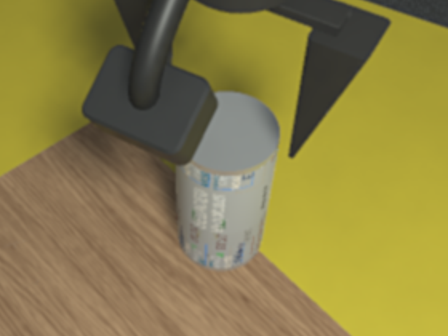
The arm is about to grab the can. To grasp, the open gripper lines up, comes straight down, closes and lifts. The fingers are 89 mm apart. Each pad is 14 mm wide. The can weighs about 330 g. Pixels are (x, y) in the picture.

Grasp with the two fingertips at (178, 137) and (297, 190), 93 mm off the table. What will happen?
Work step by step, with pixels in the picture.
Way in: clear.
The fingers overlap it by 29 mm from their tips.
Width at the pads: 65 mm
Once gripped, the pads press on it head-on.
Weight: about 330 g
Center of mass: (223, 187), 1 mm horizontally from the middle of where it's gripped
The pads can hold that.
Answer: It's held firmly, and lifts cleanly.
